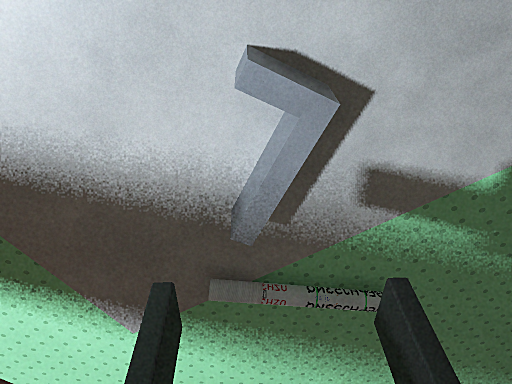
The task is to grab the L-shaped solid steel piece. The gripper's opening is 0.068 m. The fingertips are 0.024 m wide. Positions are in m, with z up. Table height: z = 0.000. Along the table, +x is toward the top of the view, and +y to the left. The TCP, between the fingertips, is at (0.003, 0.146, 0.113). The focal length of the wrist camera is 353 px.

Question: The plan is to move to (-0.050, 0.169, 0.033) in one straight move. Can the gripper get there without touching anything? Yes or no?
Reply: Yes

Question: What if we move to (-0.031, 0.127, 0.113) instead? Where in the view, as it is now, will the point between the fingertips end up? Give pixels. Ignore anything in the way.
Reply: (323, 357)

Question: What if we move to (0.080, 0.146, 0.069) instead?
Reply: (277, 30)

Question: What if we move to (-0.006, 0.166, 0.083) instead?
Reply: (225, 259)

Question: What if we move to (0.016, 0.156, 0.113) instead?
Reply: (250, 276)
